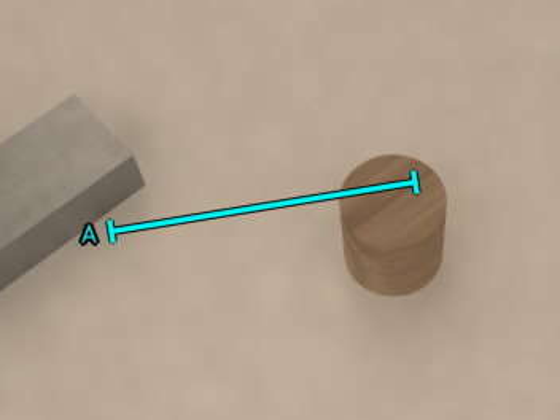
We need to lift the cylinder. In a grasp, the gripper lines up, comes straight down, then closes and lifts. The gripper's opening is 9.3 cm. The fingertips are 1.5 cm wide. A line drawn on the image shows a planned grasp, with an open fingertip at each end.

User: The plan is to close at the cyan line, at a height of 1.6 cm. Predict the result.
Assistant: A finger hits the cylinder on the way in.
